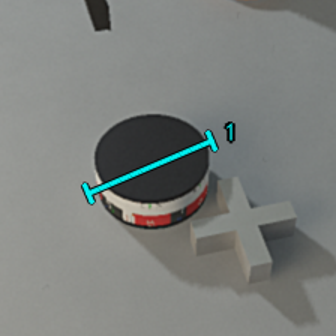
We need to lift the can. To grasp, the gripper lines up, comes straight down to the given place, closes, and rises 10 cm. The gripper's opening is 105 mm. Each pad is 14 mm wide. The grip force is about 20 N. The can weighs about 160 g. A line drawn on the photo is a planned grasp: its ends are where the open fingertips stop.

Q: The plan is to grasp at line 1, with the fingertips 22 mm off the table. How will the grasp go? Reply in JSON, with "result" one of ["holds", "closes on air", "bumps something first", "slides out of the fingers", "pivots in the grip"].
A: {"result": "holds"}
